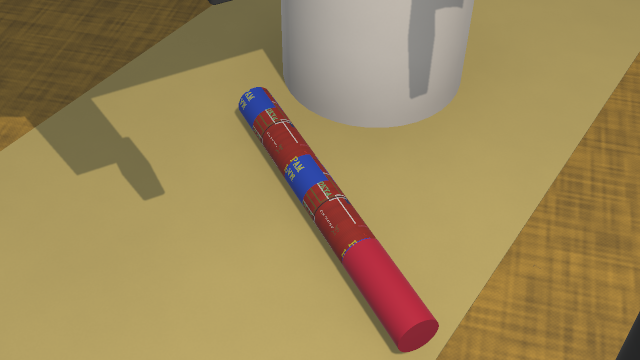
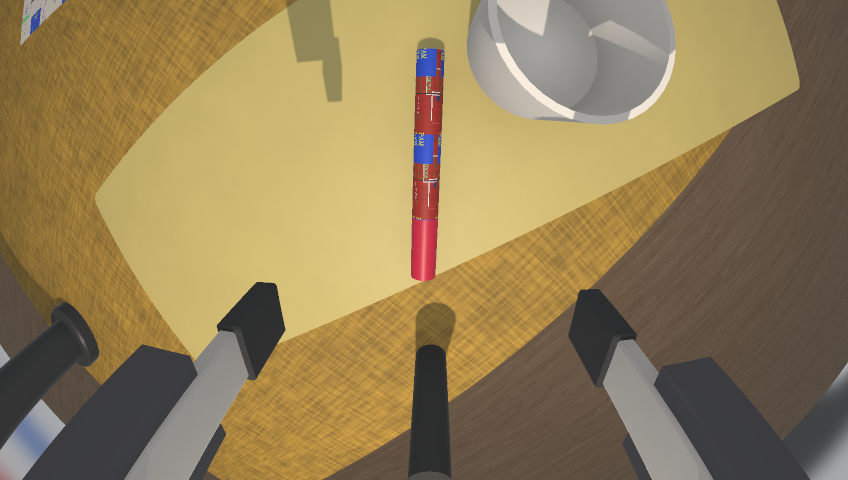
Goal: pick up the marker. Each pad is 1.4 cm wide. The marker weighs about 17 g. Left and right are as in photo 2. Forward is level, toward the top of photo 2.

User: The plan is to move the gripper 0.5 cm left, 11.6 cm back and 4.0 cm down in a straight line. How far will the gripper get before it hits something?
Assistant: All the way
